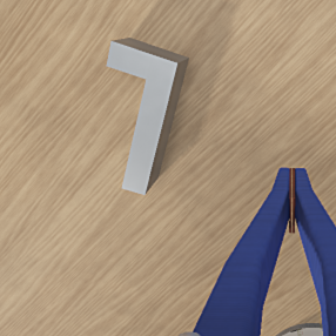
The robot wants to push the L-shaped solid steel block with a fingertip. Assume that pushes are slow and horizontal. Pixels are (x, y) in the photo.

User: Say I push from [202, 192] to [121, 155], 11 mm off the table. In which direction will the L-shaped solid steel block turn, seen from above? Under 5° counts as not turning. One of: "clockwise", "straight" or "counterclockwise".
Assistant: clockwise

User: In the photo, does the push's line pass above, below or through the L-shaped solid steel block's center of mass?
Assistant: Below it
